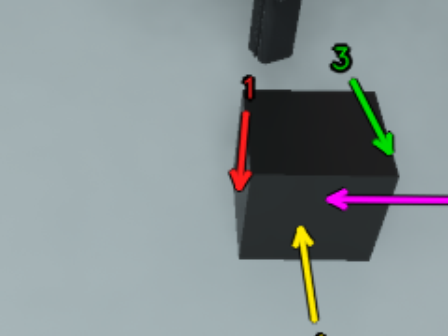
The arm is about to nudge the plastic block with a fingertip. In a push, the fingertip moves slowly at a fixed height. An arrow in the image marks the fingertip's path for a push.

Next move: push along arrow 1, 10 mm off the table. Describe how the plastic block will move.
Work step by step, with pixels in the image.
The push goes from (245, 113) to (239, 187).
In the image, it goes mostly down.
The center of mass is at (306, 175). Projected to the push's height, it's at (300, 201).
The push's line passes left of the center of mass.
Pushing down, left of the center of mass, turns it counterclockwise.
Answer: It slides, and turns counterclockwise by about 40° (seen from above).
